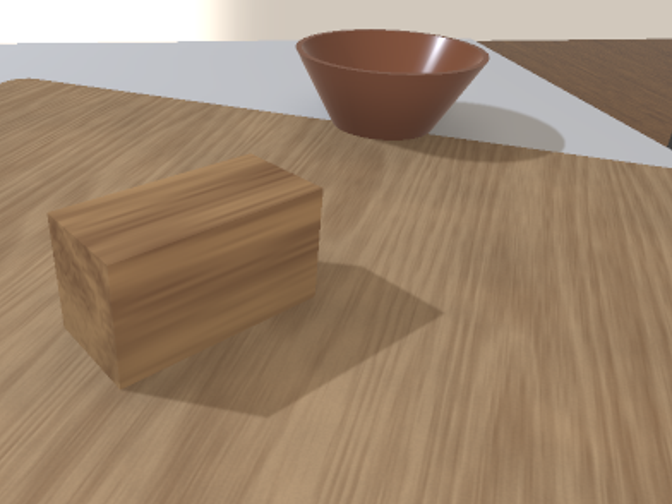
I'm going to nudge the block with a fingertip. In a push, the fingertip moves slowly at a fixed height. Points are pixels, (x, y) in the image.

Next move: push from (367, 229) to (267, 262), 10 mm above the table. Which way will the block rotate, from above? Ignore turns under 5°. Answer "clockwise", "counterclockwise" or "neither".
neither
